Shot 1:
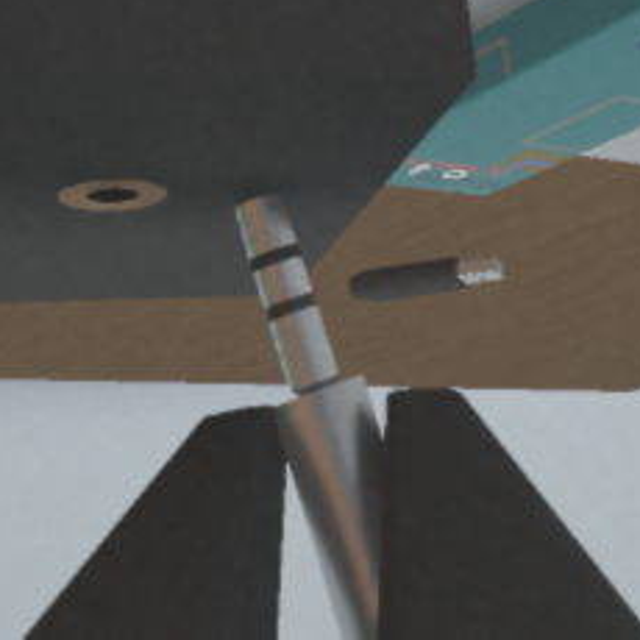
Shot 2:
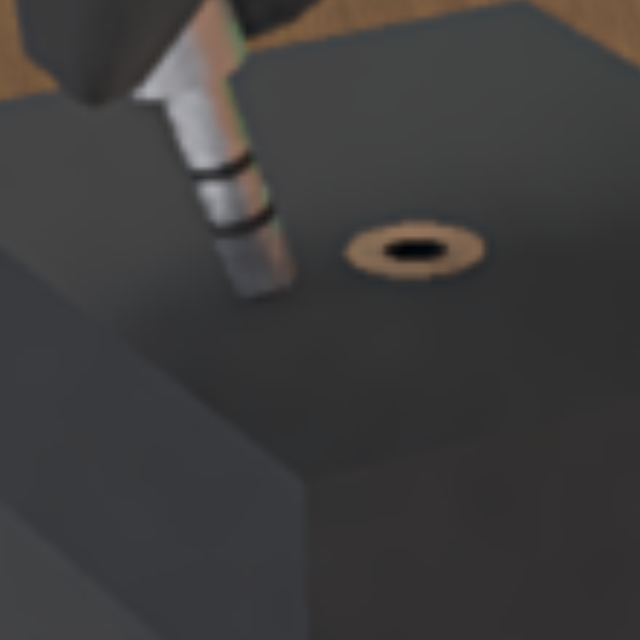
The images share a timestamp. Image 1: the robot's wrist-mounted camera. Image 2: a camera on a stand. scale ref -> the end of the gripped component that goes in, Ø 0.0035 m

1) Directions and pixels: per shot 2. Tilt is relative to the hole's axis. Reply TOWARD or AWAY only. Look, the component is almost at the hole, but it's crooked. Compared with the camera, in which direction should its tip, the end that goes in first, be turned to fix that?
TOWARD
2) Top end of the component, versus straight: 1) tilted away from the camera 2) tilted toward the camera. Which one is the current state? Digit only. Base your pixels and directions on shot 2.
2
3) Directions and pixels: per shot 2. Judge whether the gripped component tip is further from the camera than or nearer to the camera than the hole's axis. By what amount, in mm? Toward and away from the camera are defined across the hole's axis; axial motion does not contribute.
5.8 mm nearer
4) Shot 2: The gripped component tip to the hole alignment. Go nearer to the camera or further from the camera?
further
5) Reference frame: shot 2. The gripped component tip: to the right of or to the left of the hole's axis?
left
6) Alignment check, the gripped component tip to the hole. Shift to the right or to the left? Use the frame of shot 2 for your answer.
right
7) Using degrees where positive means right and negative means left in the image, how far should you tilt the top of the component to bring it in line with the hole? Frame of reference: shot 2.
16°
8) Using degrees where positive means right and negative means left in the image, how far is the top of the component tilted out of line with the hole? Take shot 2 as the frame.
-16°
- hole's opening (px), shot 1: (112, 195)
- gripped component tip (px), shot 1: (255, 194)
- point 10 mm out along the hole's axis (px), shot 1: (112, 341)
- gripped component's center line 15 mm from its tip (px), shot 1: (321, 405)
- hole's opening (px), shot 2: (415, 250)
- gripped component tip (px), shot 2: (268, 287)
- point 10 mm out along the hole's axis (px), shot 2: (412, 85)
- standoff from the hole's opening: 0.5 mm
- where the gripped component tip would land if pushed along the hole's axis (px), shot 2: (268, 295)
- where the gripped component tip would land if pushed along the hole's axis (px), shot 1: (255, 187)
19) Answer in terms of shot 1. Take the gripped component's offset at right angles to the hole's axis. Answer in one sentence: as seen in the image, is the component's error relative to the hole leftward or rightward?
Its error is rightward.
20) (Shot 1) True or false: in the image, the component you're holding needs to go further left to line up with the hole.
True
